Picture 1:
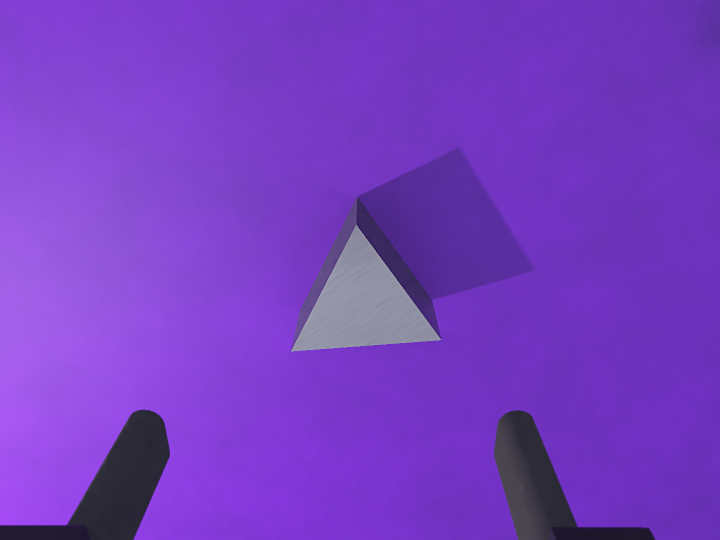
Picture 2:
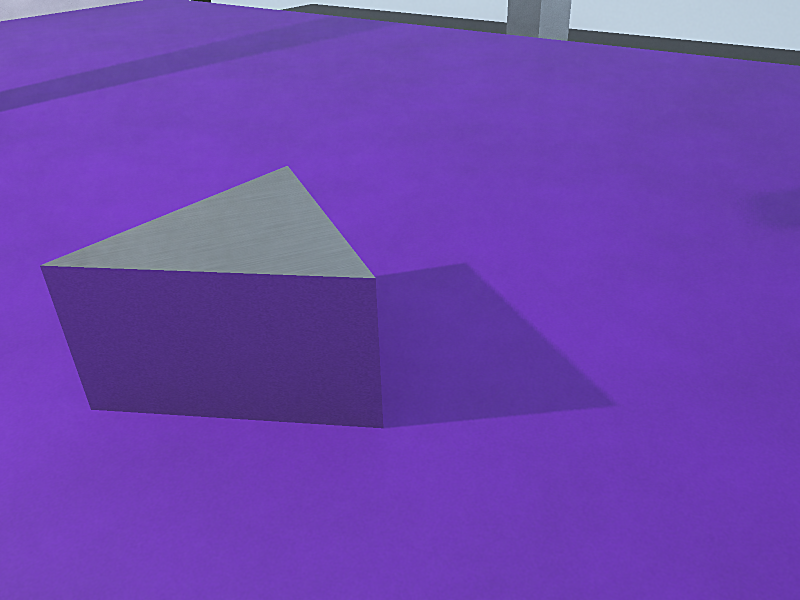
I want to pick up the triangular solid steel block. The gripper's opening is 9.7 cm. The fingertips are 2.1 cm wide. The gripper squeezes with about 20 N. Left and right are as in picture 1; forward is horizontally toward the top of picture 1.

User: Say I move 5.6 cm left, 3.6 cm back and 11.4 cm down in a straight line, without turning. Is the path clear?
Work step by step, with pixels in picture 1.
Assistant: Path of the gripper's tip: (331, 435) to (235, 335)
Height above the table: 15.0 cm to 3.6 cm
After 12.6 cm, a finger hits the triangular solid steel block at (353, 329).
Answer: No
